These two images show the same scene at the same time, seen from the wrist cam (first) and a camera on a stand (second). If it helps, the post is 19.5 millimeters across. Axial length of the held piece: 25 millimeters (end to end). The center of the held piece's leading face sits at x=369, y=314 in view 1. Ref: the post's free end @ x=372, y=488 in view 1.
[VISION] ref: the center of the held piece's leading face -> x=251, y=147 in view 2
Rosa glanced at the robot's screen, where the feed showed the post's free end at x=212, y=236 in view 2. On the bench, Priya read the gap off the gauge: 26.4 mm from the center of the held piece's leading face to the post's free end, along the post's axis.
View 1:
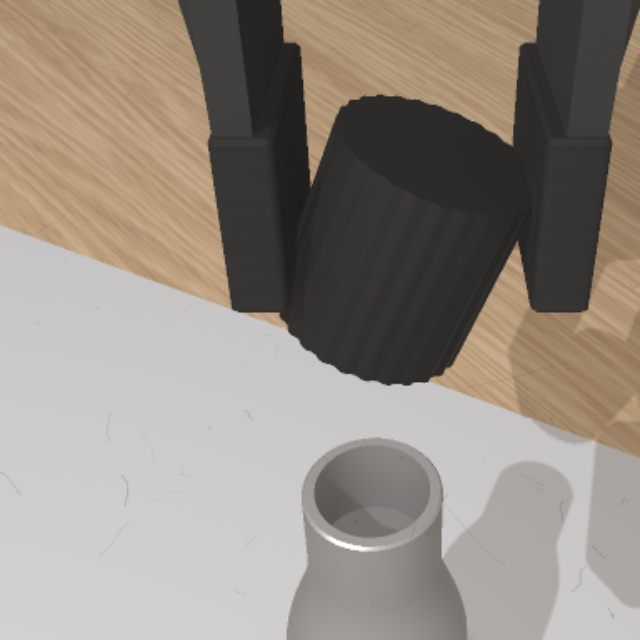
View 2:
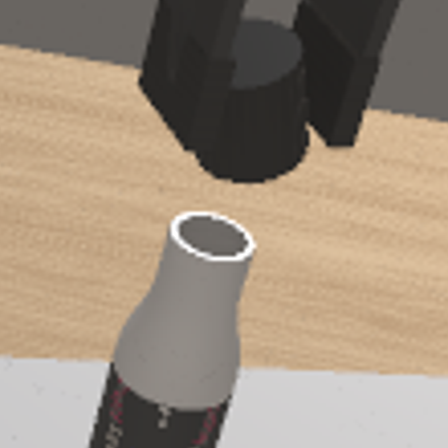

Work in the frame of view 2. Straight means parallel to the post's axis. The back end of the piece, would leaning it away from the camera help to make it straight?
Yes
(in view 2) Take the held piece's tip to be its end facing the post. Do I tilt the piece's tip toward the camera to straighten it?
Yes.
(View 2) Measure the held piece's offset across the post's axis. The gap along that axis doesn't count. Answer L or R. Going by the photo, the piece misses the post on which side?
R
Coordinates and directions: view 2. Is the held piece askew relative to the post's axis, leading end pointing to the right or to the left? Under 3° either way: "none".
right
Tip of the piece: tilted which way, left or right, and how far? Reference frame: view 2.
17° to the right
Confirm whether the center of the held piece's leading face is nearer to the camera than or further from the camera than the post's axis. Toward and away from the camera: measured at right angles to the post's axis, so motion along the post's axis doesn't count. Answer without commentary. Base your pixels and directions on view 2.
nearer
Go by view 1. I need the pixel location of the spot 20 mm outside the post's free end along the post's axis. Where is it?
x=368, y=381
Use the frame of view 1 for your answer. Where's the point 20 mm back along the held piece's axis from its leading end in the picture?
x=425, y=185
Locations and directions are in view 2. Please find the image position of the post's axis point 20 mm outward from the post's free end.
x=234, y=159
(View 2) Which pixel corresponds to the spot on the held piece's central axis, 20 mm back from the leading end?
x=244, y=71
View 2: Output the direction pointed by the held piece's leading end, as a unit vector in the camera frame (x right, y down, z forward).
[0.11, 0.74, 0.67]
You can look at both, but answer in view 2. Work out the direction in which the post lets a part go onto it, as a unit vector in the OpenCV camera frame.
[-0.21, 0.81, 0.55]
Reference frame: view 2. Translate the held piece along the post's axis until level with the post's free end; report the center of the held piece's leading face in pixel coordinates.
x=221, y=250
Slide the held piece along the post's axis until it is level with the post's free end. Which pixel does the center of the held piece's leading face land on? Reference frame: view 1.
x=374, y=459
